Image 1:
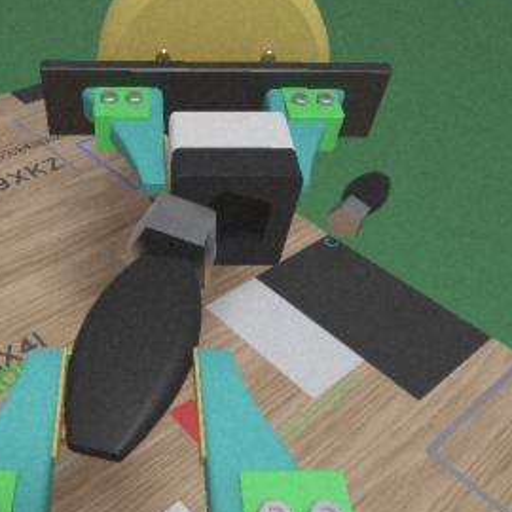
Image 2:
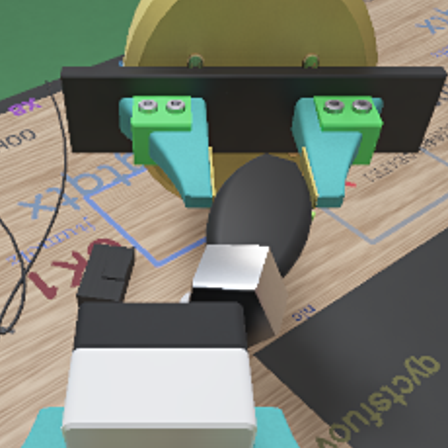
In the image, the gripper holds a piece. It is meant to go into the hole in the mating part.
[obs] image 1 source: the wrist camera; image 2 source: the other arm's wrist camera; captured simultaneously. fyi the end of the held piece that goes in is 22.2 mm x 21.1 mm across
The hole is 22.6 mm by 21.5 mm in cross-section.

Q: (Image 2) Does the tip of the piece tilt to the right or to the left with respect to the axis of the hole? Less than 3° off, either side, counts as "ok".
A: Left
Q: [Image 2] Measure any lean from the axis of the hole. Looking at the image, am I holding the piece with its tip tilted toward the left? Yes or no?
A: Yes
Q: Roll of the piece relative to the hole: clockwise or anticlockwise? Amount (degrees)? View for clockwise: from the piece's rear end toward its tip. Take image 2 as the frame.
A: Anticlockwise, 8°
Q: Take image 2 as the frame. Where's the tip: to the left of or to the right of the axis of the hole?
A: Right
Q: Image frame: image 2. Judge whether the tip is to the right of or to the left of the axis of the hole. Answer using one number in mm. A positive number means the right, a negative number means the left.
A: 15
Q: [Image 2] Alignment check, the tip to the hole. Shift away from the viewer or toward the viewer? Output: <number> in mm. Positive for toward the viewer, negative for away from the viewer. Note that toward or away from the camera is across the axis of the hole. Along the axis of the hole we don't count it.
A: -3
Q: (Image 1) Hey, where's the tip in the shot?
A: (179, 227)
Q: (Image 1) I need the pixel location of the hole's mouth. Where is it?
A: (230, 224)
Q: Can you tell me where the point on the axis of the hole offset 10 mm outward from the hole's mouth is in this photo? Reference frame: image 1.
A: (234, 250)
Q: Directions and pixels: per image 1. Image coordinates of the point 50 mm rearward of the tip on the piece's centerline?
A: (119, 386)
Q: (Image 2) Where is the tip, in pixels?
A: (226, 320)
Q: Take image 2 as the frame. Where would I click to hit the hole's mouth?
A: (161, 354)
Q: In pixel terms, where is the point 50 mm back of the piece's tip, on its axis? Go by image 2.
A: (268, 193)
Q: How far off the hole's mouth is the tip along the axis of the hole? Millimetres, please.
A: 6 mm
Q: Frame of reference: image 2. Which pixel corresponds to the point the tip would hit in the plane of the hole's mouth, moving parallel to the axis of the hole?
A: (228, 341)
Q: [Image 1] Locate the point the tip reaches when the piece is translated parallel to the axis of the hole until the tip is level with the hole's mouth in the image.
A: (178, 212)
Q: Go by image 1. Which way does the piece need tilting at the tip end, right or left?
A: Left
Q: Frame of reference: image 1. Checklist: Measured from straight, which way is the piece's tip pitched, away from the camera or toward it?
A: The tip is pitched 3° away from the camera.
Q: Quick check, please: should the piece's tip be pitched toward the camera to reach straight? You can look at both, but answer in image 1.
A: Yes
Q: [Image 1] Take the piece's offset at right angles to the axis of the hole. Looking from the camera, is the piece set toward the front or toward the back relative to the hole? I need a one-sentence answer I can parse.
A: It is set toward the front.
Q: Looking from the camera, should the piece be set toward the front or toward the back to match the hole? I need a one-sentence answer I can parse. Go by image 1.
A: It should be set toward the back.
